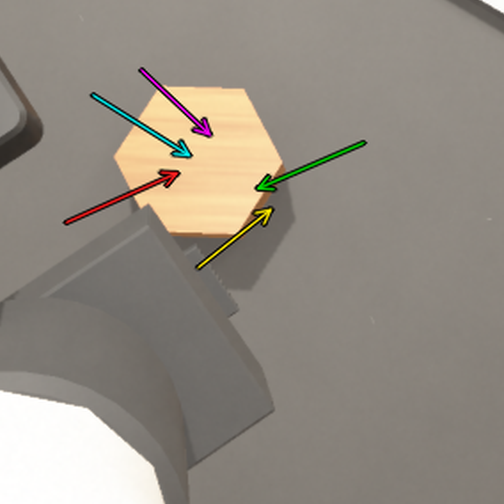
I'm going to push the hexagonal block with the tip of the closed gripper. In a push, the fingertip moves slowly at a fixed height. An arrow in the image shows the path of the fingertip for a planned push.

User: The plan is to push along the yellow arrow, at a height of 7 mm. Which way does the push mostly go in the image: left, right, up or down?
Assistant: right

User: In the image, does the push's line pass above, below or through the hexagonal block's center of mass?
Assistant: Below it

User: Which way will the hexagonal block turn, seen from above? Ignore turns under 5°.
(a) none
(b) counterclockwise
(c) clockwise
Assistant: b
